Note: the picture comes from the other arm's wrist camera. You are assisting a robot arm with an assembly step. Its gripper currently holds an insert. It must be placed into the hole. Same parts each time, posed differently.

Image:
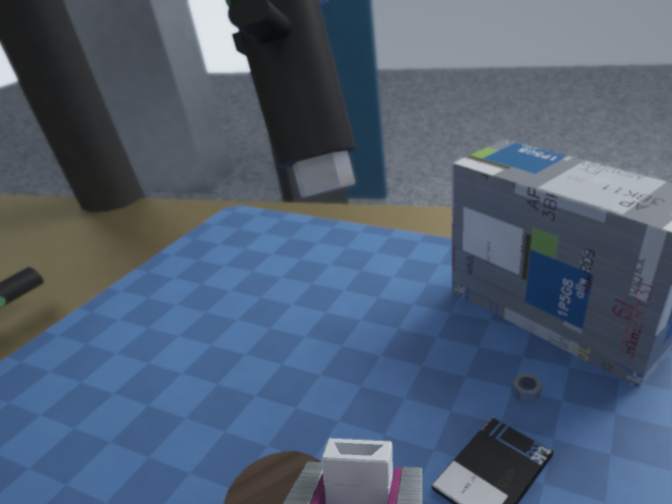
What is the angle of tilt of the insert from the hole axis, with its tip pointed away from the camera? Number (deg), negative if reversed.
-13
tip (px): (325, 191)
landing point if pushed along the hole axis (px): (344, 443)
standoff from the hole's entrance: 58.6 mm

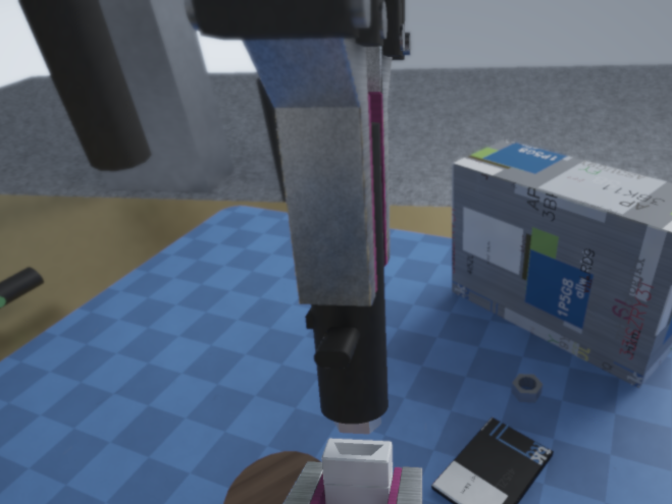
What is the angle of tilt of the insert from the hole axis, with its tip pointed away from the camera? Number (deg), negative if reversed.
0
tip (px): (355, 428)
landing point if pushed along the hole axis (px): (357, 449)
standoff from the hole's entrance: 5.7 mm

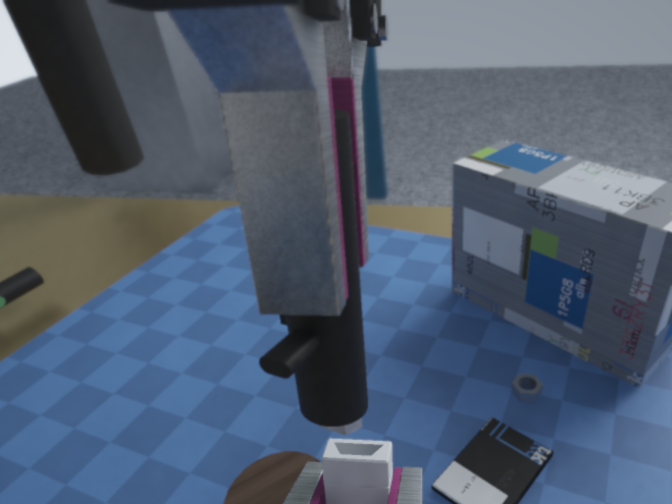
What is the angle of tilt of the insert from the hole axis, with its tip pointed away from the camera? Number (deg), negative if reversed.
6
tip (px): (336, 426)
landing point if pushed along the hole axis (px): (338, 455)
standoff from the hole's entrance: 8.2 mm
